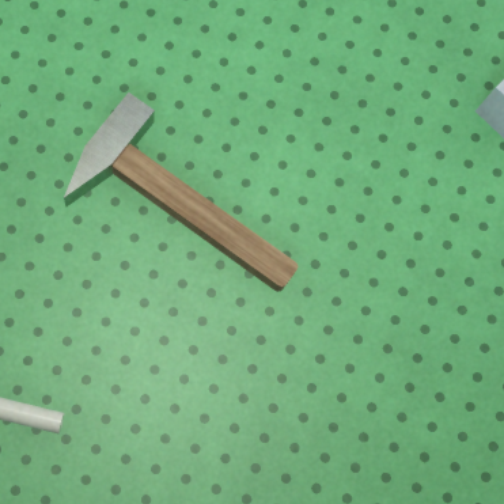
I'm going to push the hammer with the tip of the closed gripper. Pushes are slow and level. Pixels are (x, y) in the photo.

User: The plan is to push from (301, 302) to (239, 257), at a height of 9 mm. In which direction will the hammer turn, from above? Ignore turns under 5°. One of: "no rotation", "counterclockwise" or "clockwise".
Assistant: no rotation
